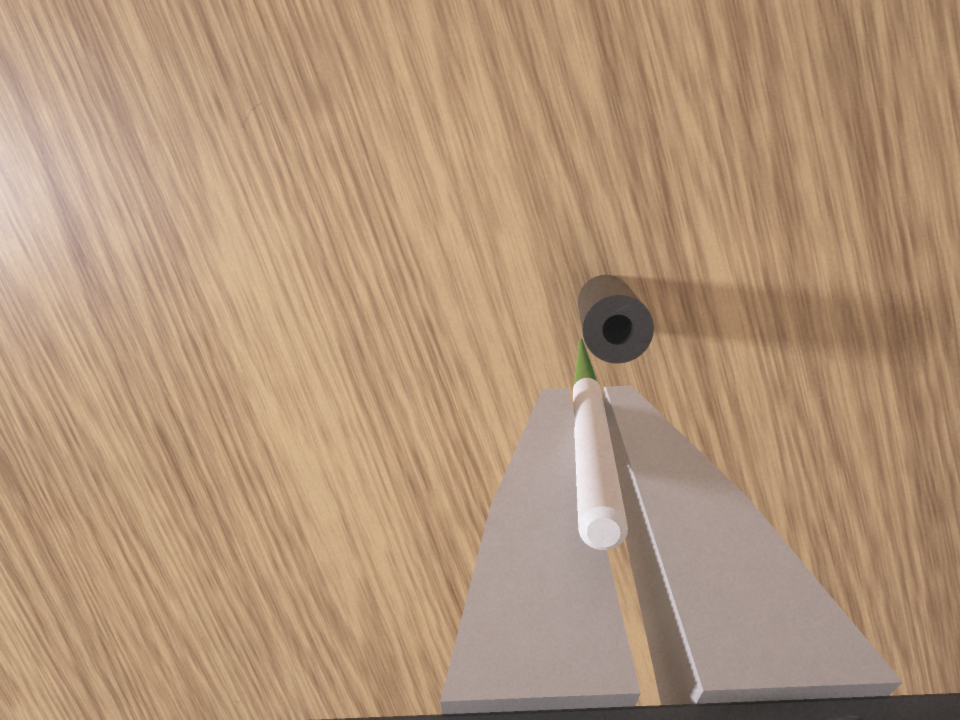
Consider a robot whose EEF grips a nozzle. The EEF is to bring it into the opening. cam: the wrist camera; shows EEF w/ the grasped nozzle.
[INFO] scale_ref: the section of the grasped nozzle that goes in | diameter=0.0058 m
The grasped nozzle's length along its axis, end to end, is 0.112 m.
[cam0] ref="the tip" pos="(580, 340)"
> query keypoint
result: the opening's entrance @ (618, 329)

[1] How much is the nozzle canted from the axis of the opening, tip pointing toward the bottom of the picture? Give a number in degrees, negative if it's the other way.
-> 0
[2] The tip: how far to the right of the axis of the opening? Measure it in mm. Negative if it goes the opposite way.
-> -11.8
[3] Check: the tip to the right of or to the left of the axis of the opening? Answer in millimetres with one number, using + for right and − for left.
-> -11.8
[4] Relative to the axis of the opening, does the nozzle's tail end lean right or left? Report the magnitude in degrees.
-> 0°
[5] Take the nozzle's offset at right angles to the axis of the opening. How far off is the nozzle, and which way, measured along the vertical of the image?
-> 1.6 mm toward the bottom
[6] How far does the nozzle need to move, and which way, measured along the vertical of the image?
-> 1.6 mm toward the top
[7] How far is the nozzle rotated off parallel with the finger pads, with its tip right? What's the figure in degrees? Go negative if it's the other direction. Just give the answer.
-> 9
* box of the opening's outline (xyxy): [602, 314, 633, 344]
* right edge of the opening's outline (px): (633, 330)
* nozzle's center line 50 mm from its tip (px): (586, 387)
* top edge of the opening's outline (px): (618, 314)
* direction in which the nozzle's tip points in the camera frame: [0.14, -0.24, 0.96]
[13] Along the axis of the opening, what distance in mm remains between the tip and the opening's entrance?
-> Unclear from nearly end-on: roughly 0 to 15 mm. A side view would settle it.
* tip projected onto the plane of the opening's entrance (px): (579, 333)
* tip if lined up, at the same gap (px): (620, 336)
